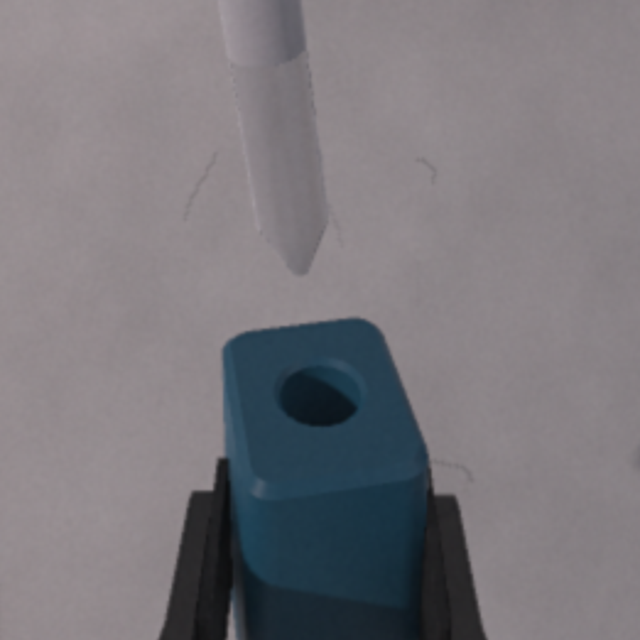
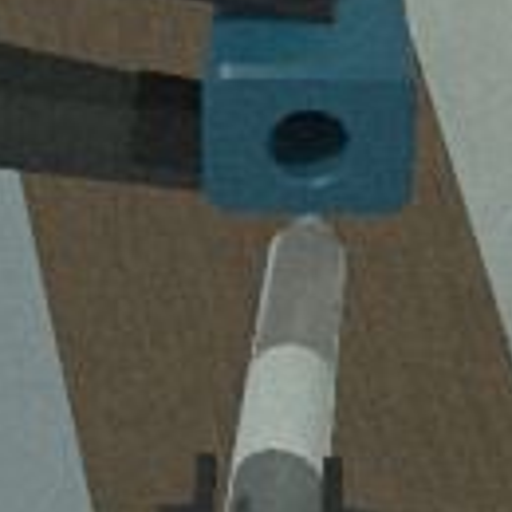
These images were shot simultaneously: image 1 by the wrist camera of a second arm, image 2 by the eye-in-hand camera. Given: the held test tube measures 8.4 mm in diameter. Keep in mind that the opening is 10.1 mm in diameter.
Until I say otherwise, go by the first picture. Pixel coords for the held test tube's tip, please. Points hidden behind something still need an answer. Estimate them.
(300, 269)

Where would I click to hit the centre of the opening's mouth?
(320, 390)

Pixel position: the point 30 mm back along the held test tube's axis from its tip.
(267, 47)

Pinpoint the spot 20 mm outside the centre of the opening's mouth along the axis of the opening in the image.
(321, 251)

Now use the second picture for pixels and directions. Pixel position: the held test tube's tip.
(311, 221)

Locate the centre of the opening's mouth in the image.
(309, 148)

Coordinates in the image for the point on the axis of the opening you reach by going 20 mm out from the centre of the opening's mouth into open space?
(310, 252)

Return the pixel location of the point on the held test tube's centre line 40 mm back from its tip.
(282, 452)

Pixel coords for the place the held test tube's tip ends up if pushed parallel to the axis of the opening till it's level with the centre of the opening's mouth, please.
(310, 131)

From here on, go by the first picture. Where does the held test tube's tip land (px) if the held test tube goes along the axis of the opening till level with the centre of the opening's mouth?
(300, 392)

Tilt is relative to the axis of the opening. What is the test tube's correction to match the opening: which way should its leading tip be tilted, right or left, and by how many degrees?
Left, 6.6 degrees

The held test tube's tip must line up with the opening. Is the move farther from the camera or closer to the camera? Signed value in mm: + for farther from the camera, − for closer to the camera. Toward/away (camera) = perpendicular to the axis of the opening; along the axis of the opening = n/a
0

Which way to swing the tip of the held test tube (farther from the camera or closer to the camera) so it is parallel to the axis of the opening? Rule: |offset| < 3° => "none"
Closer

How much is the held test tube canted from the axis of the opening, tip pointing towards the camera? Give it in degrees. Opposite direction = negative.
-5.7
